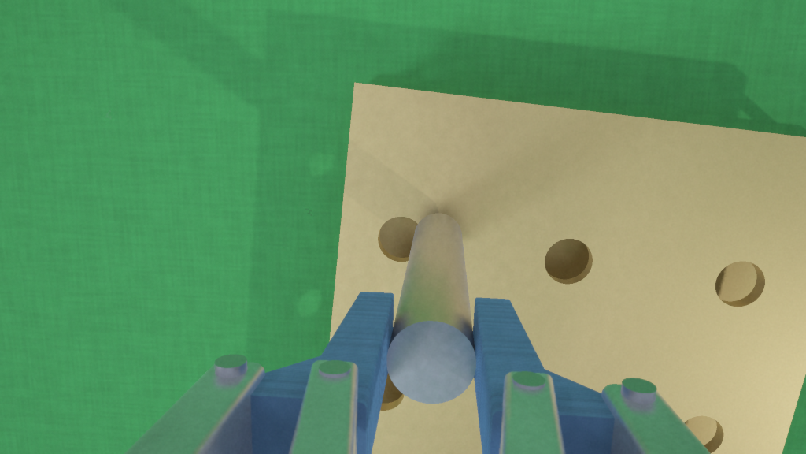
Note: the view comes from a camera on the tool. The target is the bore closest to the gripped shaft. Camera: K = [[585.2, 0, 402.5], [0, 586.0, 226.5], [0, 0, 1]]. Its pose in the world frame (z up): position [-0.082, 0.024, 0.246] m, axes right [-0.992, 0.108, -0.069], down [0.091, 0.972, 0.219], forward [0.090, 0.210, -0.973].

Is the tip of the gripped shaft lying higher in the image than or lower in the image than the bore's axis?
Higher

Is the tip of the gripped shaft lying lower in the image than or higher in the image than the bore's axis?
Higher

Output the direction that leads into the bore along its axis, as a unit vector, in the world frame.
[0.00, 0.00, -1.00]

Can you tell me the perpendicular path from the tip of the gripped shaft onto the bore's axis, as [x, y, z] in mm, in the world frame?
[14.2, 1.5, 0.0]

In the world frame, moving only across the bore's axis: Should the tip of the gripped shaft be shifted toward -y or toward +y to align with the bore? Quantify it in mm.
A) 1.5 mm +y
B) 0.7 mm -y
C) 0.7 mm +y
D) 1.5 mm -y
A

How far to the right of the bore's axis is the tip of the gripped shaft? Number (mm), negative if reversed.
13.9

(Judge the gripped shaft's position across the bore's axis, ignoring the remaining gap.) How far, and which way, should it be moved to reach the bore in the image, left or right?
13.9 mm left

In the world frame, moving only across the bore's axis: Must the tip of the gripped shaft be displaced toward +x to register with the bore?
Yes
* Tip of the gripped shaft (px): [438, 236]
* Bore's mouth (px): [401, 239]
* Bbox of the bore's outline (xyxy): [377, 216, 424, 261]
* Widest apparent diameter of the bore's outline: 46 px
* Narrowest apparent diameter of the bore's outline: 45 px
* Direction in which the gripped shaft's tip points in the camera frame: [0.07, -0.22, 0.97]
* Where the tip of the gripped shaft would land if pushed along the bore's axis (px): [438, 232]
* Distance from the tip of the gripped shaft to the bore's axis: 14.3 mm
